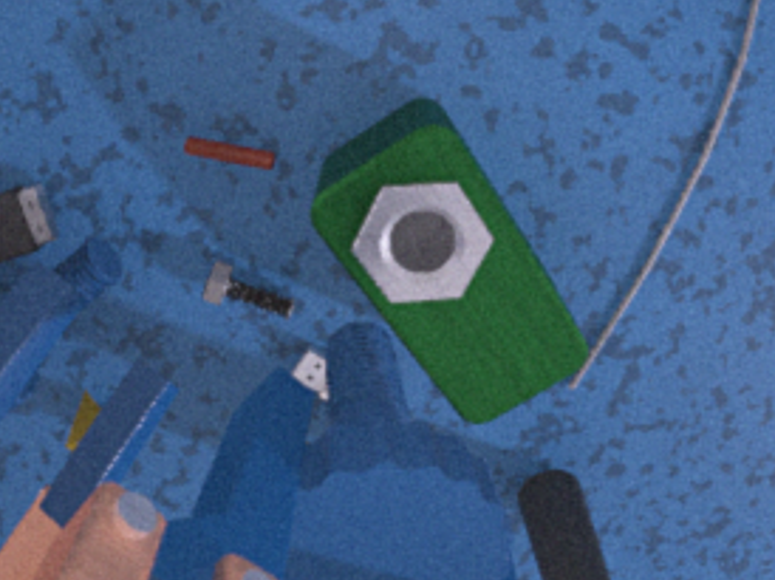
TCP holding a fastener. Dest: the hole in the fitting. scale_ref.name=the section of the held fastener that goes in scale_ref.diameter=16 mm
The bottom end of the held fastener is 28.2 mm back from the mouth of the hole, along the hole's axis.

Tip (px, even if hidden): (360, 350)
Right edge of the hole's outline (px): (457, 243)
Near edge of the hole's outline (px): (421, 212)
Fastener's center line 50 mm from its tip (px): (376, 494)
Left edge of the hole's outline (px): (388, 247)
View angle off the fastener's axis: 28°
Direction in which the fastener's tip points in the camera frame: [-0.17, -0.44, 0.88]
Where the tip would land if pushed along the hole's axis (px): (361, 296)
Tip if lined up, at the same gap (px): (431, 292)
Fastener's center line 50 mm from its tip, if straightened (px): (357, 500)
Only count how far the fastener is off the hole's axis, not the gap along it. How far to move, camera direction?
13 mm toward the camera.
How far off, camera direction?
13 mm too far from the camera.
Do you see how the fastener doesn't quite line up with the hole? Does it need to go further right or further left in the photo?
It needs to go further right.
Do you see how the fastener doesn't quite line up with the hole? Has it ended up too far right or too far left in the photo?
It's ended up too far left.
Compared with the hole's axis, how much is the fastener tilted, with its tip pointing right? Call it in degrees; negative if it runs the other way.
-4
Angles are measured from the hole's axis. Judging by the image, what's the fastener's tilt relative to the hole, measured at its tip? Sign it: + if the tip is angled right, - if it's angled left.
-4°
